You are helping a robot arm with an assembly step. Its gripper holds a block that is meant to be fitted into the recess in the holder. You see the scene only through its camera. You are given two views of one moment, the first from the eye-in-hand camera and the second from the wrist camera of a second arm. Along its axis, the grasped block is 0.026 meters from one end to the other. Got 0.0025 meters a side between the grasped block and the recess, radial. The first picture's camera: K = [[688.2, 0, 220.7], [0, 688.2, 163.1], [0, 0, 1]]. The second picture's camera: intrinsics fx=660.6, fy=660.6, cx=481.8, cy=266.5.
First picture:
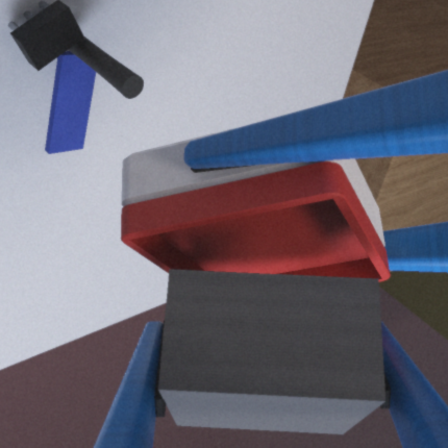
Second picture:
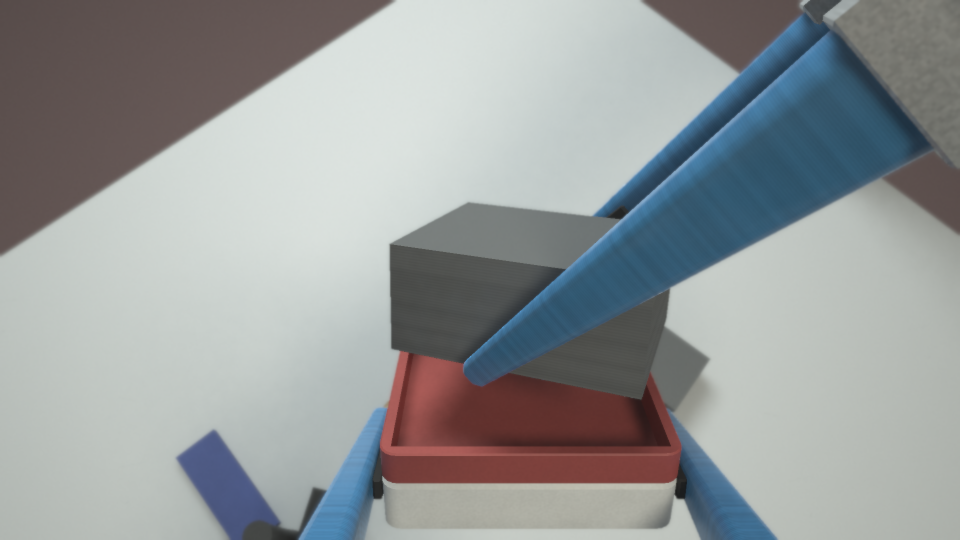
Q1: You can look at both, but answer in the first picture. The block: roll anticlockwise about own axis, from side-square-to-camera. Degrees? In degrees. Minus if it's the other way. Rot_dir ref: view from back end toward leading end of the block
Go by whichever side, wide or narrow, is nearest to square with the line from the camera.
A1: -3

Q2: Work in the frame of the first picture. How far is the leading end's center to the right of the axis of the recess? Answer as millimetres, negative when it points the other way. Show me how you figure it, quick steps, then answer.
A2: Leading end at [266, 309], recess at [268, 261]
Gap along the axis ≈ 14.4 mm
Pushed straight in, it lands at [262, 258]
Its miss has a component of 5.2 px to the left
Scale that way ≈ 3.65 px/mm
Offset = 5.2 / 3.65 = 1.4 mm
=> -1.4

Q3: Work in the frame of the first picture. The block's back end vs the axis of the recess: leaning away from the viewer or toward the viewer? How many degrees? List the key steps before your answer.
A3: If it were straight, the block would be seen about 74° from end-on
It's seen about 74° from end-on
Its back end leans 74 - 74 = 0°
=> 0 degrees

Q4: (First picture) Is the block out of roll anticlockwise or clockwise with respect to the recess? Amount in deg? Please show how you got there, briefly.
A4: Across its leading end, its midline runs from [177, 305] to [356, 314]
Matched to the recess, that would run from [185, 314] to [356, 304]
So it's rolled about 21° clockwise
=> clockwise, 21 degrees

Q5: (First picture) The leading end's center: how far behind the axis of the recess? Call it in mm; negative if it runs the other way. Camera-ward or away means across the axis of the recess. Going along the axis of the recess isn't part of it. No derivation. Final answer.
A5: -2.8

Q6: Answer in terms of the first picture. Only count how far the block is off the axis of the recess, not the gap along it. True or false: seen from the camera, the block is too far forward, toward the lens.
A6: True

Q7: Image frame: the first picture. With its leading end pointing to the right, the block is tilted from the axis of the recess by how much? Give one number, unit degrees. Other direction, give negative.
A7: 6

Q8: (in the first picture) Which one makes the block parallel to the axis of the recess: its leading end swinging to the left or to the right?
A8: left

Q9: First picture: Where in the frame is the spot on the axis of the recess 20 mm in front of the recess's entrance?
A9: [274, 333]

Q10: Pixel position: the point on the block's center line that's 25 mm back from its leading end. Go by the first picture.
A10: [264, 409]

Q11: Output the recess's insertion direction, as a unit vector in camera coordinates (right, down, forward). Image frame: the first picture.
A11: [-0.05, -0.88, 0.47]

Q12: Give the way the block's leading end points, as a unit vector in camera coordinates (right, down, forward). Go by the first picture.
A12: [0.05, -0.89, 0.46]

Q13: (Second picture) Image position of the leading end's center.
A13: [537, 333]

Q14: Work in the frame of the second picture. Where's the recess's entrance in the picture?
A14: [524, 381]

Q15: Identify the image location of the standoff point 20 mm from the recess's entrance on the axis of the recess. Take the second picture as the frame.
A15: [526, 314]

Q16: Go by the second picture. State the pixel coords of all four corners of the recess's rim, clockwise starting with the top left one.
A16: [412, 332], [625, 332], [671, 446], [390, 446]

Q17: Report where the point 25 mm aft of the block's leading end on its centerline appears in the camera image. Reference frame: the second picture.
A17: [543, 239]

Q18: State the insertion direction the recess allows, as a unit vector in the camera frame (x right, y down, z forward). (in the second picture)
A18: [0.00, 0.91, 0.41]

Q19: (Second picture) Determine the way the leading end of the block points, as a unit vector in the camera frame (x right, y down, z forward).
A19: [-0.03, 0.95, 0.32]

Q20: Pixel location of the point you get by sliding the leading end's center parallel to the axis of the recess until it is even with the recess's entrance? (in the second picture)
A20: [536, 380]

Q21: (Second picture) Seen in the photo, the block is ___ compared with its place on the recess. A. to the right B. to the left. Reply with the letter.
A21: A

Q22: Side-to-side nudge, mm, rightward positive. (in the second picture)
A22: -3.1 mm
